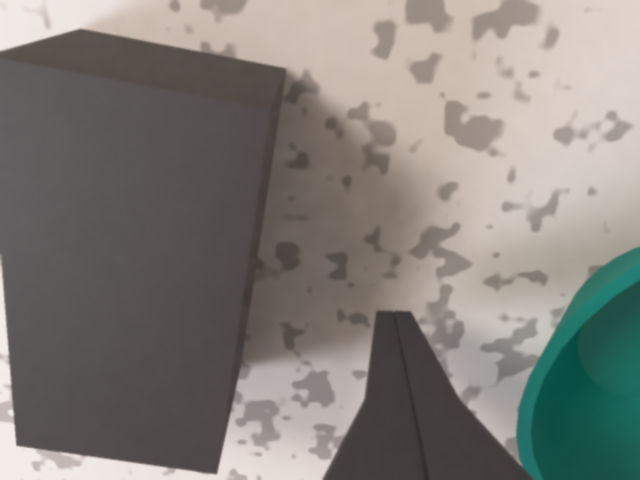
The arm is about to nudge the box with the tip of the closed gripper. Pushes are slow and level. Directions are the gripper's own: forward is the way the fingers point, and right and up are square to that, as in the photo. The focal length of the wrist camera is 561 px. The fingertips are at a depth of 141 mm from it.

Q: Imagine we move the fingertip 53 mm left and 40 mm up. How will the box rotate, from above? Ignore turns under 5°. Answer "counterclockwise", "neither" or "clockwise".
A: counterclockwise

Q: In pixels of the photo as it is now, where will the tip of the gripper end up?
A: (161, 185)
